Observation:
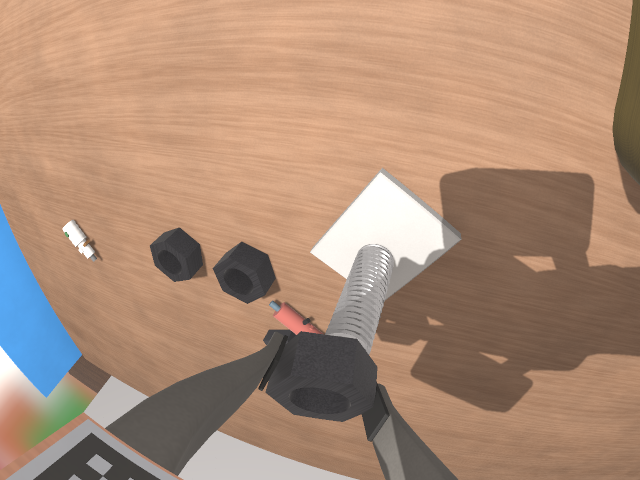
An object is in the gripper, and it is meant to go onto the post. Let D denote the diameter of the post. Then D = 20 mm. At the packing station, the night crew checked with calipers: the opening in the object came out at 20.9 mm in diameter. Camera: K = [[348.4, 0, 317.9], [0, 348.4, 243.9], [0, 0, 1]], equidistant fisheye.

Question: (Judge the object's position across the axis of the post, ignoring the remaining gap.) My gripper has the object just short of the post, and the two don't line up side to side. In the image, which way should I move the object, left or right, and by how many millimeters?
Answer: Right, 5.3 mm

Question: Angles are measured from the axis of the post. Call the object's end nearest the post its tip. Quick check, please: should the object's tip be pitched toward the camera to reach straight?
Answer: No

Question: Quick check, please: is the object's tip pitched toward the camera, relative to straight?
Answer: Yes

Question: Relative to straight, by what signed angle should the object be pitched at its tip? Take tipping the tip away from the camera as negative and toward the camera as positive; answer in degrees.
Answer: -2°

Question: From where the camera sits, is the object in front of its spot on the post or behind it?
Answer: in front

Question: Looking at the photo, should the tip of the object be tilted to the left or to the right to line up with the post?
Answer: To the right.
